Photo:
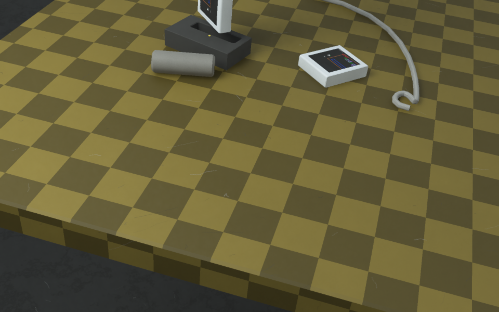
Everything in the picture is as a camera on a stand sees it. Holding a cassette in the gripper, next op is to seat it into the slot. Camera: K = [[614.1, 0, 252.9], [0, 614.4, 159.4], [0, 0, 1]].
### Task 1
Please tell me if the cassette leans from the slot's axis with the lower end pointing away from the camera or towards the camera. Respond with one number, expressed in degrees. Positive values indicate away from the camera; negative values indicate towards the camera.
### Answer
0.0

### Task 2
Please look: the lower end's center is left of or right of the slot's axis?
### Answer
left

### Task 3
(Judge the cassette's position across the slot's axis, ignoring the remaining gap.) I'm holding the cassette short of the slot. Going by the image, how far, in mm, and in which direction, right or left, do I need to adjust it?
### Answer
2.5 mm, right

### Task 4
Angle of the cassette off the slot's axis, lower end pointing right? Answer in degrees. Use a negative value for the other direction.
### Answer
0.0

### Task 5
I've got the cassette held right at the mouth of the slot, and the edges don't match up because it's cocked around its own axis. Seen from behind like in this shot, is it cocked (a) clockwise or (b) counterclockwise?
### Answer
a

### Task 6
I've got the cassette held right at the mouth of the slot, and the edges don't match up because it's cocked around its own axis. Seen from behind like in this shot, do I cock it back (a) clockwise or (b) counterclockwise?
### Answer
b

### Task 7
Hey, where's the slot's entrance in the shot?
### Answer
(215, 32)

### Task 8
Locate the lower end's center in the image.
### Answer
(213, 21)

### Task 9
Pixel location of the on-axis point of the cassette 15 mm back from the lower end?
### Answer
(214, 6)

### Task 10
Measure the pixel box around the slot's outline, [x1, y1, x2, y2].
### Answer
[190, 21, 241, 43]

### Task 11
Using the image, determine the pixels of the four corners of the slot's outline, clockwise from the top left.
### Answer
(190, 26), (198, 21), (241, 38), (233, 43)

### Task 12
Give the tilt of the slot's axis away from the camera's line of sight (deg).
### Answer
62.7

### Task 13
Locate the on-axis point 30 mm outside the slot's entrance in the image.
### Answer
(217, 4)

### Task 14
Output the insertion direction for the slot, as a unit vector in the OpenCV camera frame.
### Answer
[-0.09, 0.78, 0.62]

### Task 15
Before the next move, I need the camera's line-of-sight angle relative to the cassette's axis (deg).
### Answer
63.7

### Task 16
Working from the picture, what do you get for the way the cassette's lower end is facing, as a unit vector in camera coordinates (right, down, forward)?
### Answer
[-0.09, 0.78, 0.62]

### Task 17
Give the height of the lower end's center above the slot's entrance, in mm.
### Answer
11.8

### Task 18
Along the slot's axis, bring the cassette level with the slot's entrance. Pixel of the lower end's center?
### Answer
(213, 31)

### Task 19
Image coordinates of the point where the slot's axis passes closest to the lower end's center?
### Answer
(216, 21)

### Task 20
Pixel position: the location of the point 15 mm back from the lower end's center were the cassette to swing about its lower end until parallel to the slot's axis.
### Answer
(214, 6)
